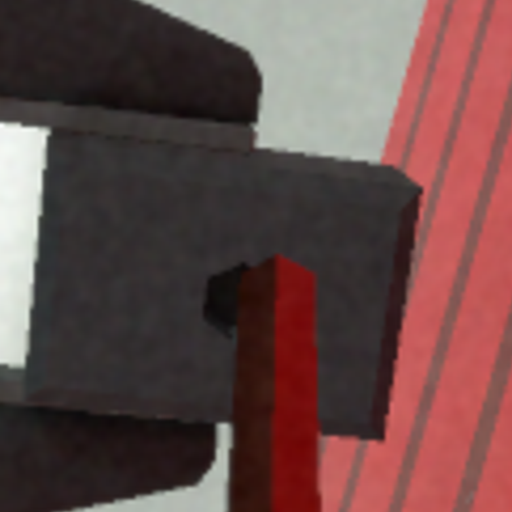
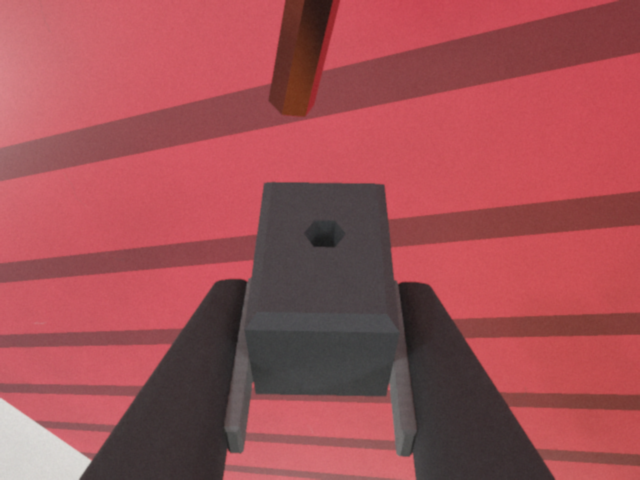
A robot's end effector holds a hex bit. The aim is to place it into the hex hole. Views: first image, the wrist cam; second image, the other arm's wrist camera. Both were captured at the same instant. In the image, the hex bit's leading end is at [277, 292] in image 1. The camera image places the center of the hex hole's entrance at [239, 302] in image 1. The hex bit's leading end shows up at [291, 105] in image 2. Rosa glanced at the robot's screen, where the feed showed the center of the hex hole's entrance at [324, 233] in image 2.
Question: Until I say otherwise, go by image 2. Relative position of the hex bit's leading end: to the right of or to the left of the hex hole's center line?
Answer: Left
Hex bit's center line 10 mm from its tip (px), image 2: [306, 32]
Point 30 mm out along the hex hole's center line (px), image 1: [265, 375]
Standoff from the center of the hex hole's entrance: 22.5 mm
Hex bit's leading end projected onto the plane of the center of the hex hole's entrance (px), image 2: [295, 229]
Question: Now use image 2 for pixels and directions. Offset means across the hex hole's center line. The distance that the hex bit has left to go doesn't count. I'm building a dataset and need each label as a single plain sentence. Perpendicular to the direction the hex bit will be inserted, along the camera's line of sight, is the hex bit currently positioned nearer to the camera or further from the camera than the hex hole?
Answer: It is positioned further from the camera.
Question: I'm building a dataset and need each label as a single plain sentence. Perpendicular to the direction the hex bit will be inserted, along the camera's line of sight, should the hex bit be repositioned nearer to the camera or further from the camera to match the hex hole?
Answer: It should be repositioned nearer to the camera.
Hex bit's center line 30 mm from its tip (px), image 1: [274, 478]
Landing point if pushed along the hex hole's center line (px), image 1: [256, 248]
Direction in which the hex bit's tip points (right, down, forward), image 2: [-0.21, 0.62, 0.76]
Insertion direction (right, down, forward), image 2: [-0.01, 0.68, 0.73]
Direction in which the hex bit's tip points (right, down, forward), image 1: [-0.01, -0.51, 0.86]
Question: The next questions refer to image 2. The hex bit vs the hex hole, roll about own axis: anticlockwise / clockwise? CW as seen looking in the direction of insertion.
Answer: Anticlockwise
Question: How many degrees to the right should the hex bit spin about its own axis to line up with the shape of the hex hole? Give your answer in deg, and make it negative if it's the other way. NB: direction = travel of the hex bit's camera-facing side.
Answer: -9
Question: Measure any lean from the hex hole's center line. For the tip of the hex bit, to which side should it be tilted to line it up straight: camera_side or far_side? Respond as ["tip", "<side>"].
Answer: ["tip", "camera_side"]
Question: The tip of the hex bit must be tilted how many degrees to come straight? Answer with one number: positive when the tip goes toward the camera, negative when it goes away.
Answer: +4°
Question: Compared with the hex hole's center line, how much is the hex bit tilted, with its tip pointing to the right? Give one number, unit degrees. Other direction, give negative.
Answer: -12
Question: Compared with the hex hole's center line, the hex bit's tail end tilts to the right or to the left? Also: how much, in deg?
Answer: Right, 12 degrees
